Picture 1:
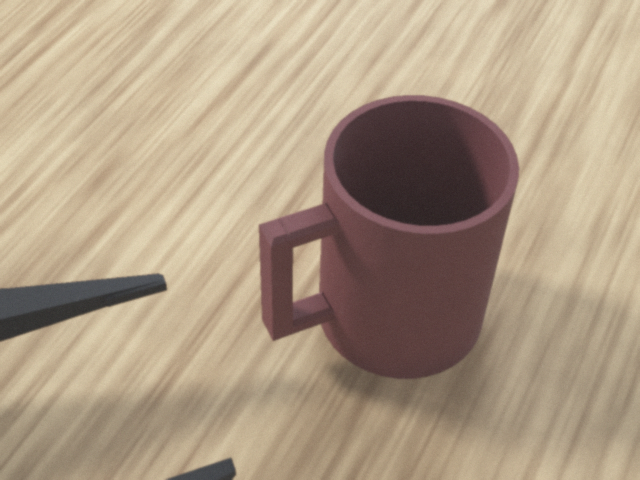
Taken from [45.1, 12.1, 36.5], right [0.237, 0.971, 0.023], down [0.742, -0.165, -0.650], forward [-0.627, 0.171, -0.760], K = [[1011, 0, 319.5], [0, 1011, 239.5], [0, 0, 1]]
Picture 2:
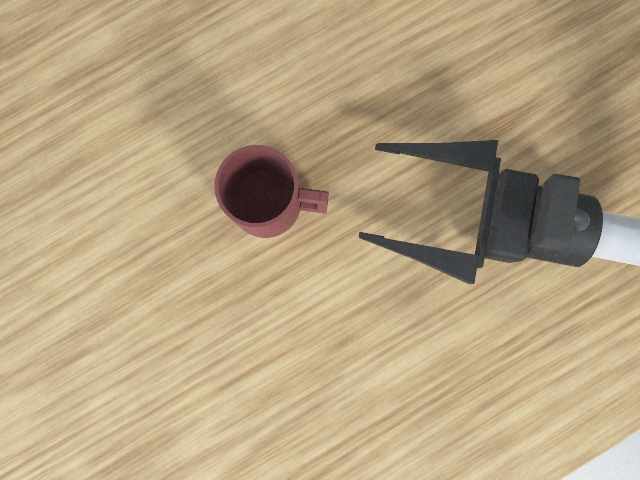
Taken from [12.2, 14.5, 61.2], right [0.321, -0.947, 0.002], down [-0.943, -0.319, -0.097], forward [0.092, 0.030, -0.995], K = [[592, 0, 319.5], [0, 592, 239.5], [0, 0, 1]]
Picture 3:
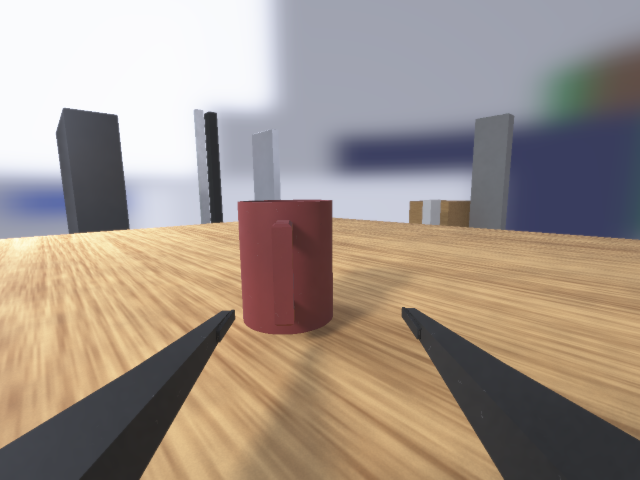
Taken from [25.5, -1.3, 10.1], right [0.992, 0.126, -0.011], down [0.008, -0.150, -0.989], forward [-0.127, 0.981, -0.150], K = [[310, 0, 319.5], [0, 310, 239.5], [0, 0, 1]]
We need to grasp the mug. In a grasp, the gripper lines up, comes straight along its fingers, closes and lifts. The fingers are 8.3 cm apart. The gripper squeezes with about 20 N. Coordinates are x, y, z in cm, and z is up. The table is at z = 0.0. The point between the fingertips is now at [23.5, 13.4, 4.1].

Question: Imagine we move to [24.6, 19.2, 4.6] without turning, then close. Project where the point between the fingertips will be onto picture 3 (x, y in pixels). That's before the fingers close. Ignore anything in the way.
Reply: [345, 273]

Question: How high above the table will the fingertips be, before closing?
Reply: 4.6 cm

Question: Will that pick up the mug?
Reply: No
